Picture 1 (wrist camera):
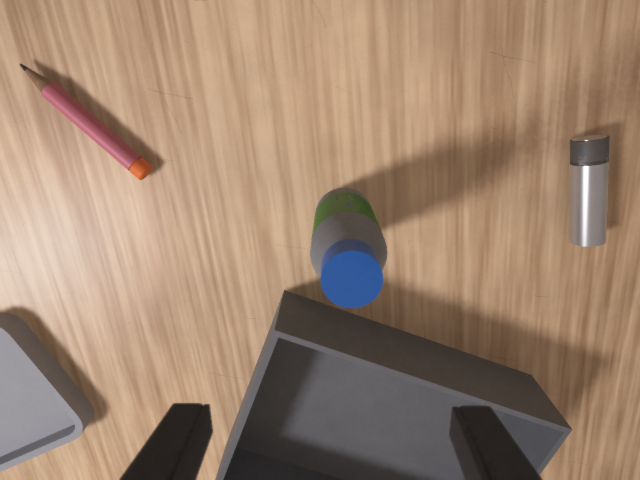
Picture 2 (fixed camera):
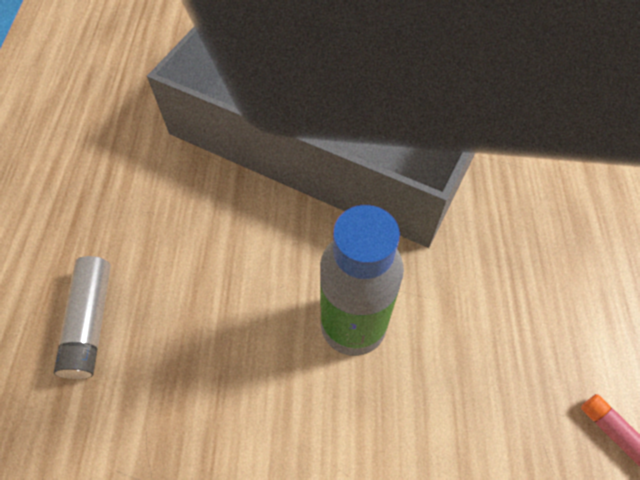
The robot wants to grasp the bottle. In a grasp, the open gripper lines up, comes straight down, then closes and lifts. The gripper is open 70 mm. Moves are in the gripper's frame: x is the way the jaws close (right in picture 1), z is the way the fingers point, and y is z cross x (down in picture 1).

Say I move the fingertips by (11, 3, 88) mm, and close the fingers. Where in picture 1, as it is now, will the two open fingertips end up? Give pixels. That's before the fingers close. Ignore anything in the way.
(282, 294) and (422, 294)

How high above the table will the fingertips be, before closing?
93 mm

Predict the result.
A finger catches its edge, and pushes it aside.
